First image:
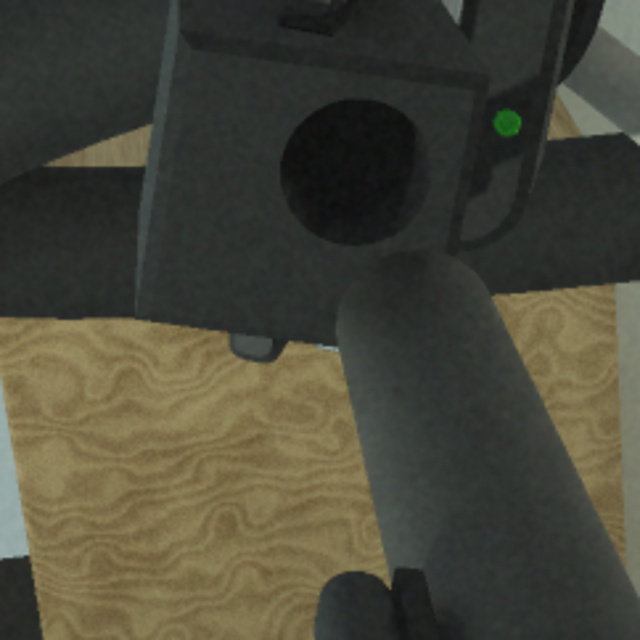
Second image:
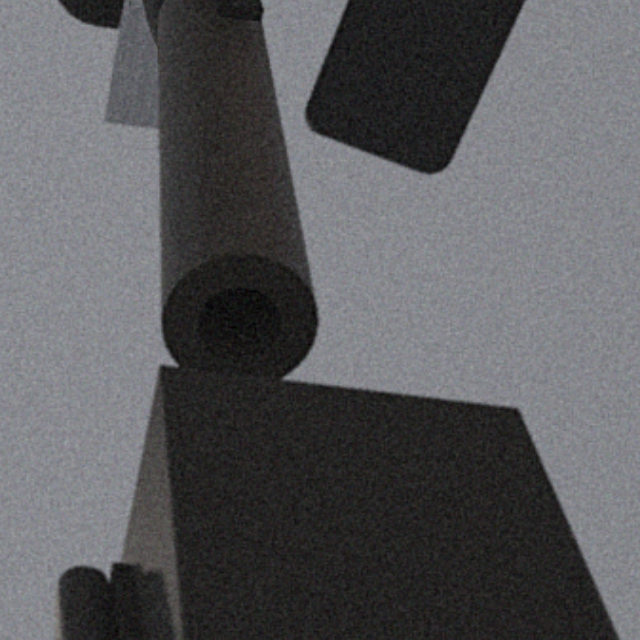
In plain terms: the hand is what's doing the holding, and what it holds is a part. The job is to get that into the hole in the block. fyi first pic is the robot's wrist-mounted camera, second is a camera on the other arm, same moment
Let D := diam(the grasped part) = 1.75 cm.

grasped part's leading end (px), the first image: (416, 327)
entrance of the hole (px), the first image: (356, 172)
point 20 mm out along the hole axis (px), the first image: (372, 222)
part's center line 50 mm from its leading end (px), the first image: (476, 498)
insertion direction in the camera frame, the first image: [-0.01, -0.26, 0.97]
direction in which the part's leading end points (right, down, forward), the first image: [0.00, -0.21, 0.98]
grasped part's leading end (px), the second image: (239, 323)
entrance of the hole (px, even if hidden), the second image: (349, 491)
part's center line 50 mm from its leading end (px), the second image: (221, 147)
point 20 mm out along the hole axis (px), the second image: (323, 384)
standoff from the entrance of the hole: 19.7 mm
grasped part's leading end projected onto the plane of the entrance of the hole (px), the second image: (257, 425)
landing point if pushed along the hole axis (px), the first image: (397, 270)

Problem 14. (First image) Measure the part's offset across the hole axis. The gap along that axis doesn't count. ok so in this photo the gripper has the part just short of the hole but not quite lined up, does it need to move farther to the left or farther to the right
farther to the left

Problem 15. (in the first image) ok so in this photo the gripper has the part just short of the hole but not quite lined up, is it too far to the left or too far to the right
too far to the right

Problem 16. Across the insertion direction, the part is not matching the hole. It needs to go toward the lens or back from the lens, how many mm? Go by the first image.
Toward the lens, 13.0 mm.

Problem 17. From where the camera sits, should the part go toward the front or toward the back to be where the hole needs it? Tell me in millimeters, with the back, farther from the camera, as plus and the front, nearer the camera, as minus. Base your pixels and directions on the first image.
-13.0 mm

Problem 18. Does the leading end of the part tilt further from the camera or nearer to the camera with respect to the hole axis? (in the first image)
further

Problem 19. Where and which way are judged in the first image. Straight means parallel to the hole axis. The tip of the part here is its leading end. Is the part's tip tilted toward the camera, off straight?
No.
